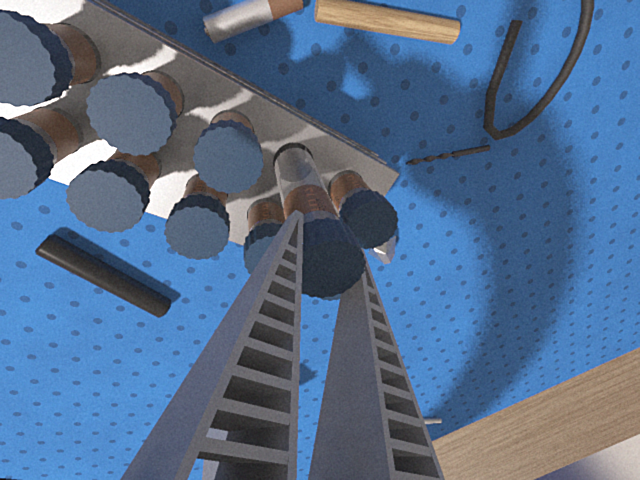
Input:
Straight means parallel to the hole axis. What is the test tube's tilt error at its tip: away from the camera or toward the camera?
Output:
The tip is off by 6° toward the camera.
